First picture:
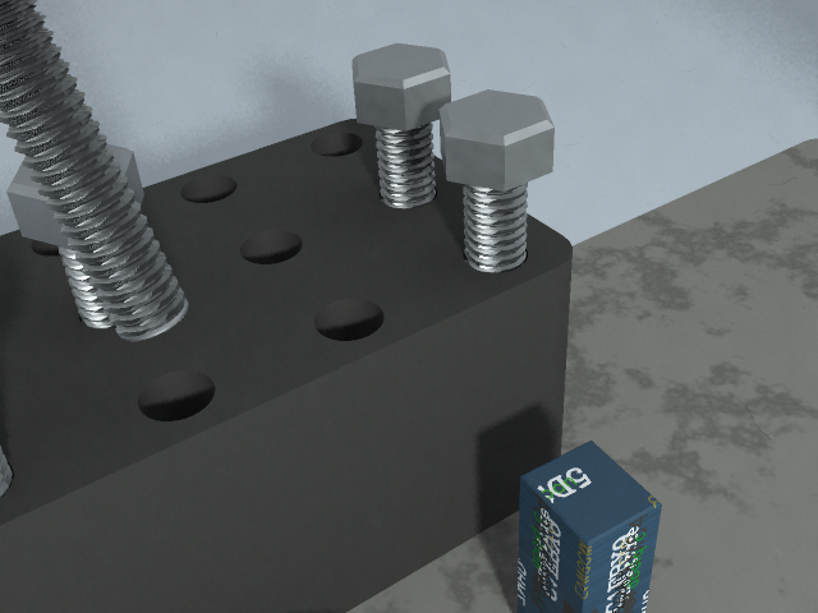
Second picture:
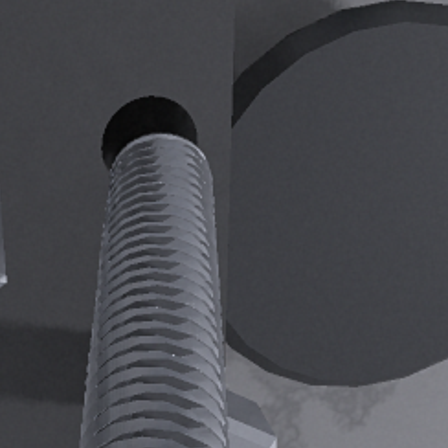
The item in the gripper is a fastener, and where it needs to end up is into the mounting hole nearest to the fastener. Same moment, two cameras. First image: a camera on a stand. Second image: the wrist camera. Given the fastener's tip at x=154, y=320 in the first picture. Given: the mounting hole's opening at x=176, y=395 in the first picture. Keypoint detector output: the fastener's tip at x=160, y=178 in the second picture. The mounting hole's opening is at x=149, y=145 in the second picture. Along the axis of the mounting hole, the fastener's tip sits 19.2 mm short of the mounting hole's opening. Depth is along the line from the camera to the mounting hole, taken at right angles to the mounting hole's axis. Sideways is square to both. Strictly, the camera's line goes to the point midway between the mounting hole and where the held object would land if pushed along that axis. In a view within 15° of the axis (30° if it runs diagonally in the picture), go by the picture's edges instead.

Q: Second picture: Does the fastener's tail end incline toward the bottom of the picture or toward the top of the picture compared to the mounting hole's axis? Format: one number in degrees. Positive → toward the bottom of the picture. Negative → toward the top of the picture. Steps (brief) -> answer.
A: Leading end at x=160, y=178
50 mm back along its center line: x=156, y=369
If it were straight, that would be at x=247, y=307
The difference has a component of 63.3 px toward the bottom of the picture
At about 7.93 px/mm, that's 63.3 / 7.93 = 8.0 mm
Its tail end leans asin(8.0 / 50) = 9° that way, so its leading end points toward the top of the picture
Answer: +9
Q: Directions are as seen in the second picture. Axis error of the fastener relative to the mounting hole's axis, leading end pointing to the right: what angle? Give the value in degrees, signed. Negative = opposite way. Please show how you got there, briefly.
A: Leading end at x=160, y=178
50 mm back along its center line: x=156, y=369
If it were straight, that would be at x=247, y=307
The difference has a component of 84.5 px to the left
At about 8.57 px/mm, that's 84.5 / 8.57 = 9.9 mm
Its tail end leans asin(9.9 / 50) = 11° that way, so its leading end points to the right
Answer: +11
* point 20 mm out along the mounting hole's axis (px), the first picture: x=157, y=322
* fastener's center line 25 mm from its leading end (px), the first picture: x=99, y=216
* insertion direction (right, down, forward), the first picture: [0.05, 0.80, 0.60]
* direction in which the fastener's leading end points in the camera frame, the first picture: [0.29, 0.81, 0.50]
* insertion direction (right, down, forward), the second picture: [-0.13, -0.46, 0.88]
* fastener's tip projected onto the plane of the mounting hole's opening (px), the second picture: x=138, y=145
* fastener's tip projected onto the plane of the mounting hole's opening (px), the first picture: x=173, y=389
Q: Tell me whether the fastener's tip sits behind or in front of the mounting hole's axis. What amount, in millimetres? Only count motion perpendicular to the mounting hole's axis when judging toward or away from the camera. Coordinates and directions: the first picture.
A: 2.0 mm behind
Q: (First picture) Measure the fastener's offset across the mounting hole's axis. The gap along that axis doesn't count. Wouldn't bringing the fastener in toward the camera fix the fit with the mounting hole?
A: Yes
